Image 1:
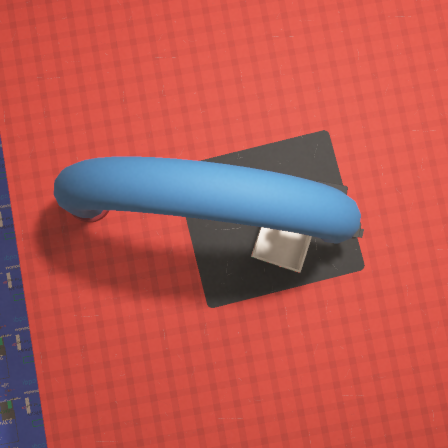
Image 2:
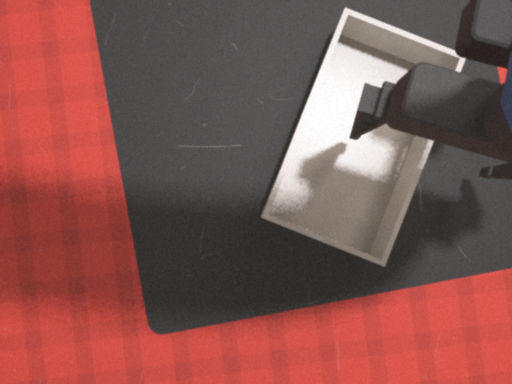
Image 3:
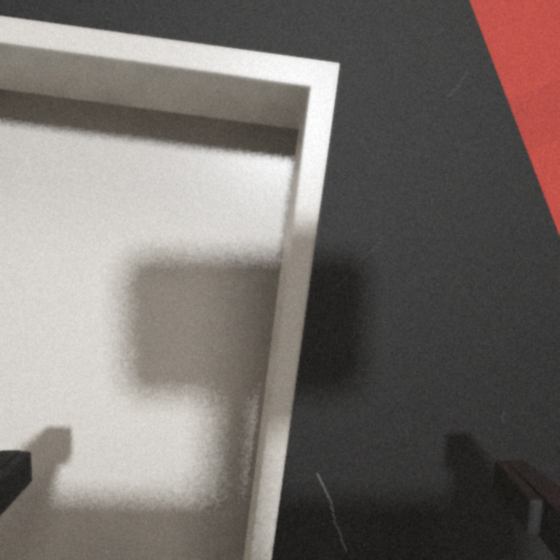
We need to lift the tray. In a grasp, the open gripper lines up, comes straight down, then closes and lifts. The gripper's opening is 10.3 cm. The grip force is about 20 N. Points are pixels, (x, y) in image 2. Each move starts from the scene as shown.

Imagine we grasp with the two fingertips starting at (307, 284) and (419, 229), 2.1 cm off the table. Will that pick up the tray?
No.

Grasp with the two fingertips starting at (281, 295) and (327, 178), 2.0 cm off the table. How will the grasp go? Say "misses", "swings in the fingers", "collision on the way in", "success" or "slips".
success

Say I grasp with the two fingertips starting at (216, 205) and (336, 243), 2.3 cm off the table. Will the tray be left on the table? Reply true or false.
true
